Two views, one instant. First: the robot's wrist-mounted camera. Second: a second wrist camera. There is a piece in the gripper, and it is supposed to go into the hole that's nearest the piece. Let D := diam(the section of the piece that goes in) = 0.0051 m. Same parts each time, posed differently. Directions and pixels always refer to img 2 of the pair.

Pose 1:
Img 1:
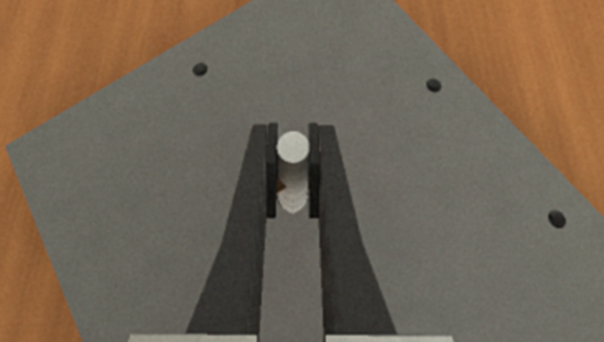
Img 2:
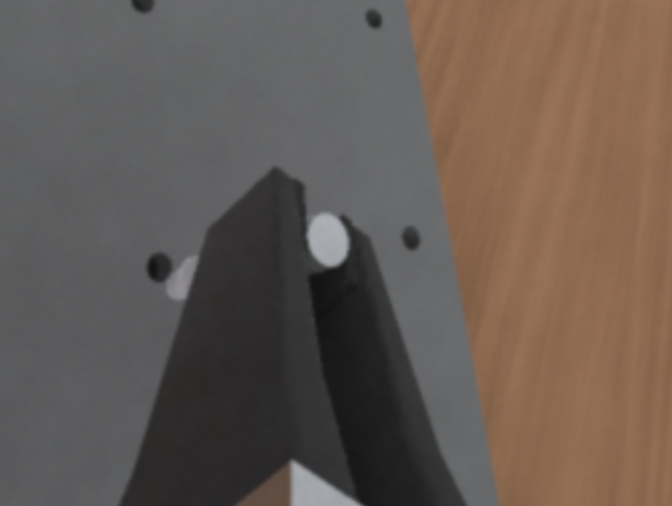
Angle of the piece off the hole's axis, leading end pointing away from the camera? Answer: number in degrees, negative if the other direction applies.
-3
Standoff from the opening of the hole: 7.5 mm

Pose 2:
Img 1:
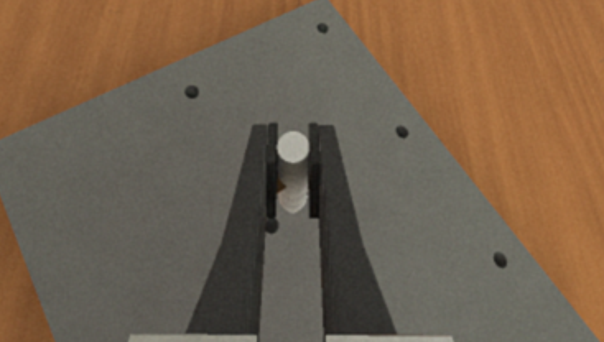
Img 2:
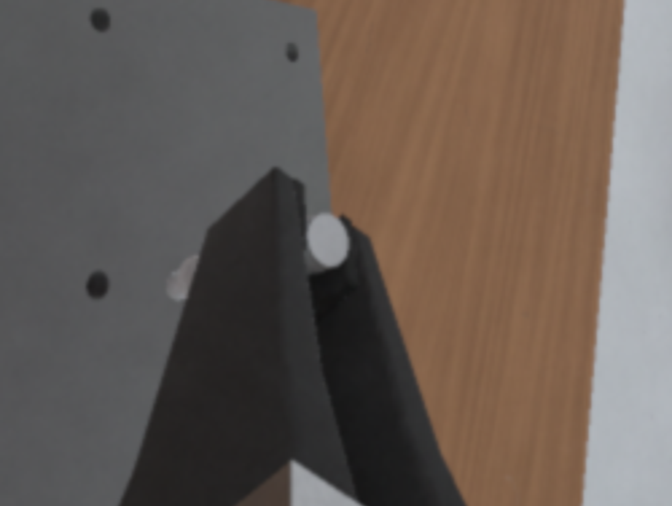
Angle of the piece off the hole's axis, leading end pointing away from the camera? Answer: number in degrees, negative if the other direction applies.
+13
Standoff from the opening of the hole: 23.1 mm

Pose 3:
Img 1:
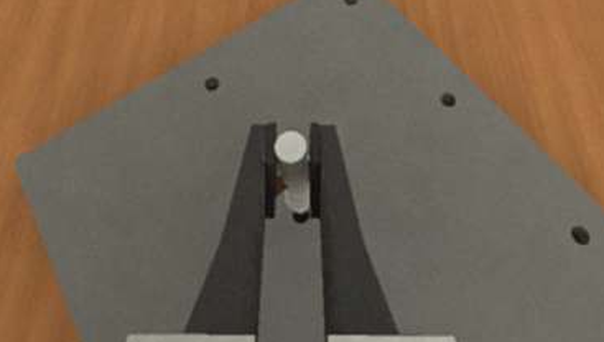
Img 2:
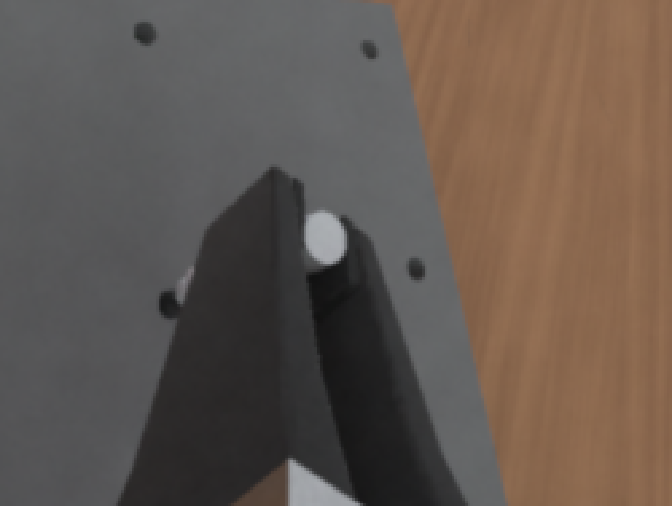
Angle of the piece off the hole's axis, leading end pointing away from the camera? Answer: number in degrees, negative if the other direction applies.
+3
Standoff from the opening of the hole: 5.4 mm

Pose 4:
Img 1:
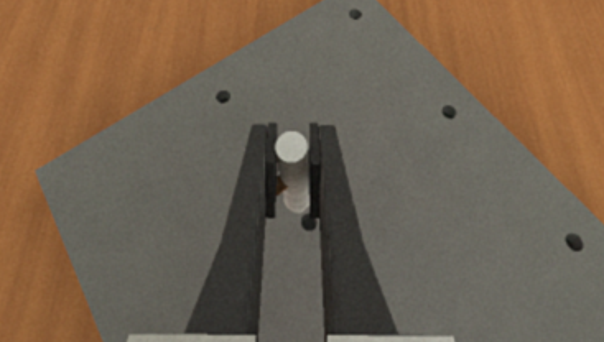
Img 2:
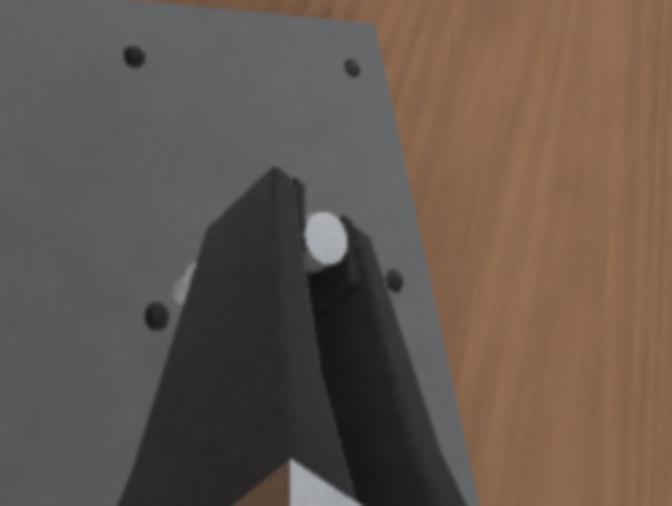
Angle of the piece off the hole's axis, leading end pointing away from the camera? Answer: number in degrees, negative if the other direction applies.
+2
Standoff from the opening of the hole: 17.1 mm
